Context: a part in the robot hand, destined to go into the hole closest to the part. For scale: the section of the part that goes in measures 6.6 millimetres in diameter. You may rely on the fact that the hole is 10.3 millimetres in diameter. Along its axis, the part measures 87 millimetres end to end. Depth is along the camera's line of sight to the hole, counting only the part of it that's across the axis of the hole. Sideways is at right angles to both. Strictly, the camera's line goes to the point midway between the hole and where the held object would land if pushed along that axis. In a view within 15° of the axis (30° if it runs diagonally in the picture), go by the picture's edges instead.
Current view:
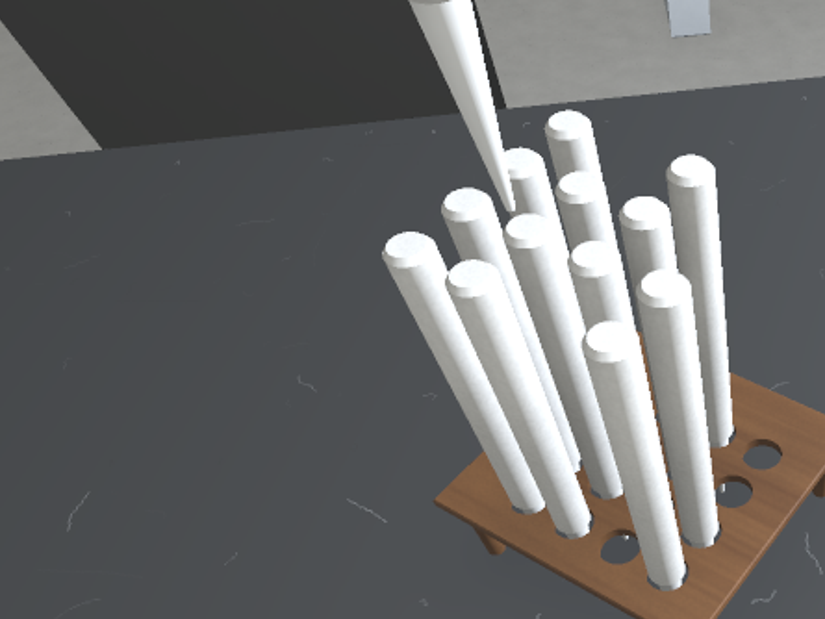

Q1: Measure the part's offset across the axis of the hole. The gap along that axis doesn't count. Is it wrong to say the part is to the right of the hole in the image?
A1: No
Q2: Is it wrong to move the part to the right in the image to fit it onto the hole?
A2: Yes
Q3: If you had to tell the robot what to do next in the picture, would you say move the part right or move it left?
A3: I'd say move it left.
